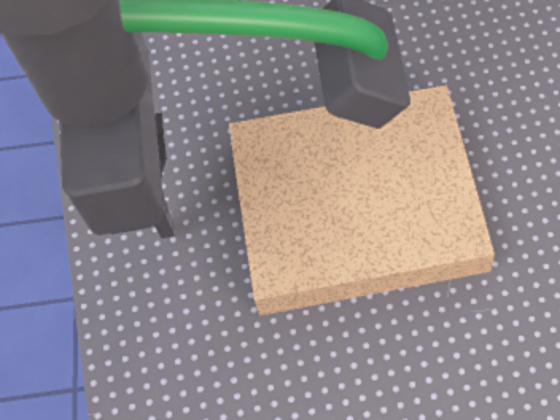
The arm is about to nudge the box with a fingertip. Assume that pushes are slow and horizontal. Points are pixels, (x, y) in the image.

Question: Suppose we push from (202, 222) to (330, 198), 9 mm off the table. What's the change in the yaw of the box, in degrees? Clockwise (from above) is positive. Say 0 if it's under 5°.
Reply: 0

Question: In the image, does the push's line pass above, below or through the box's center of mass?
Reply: Through it

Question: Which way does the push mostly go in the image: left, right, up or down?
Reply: right
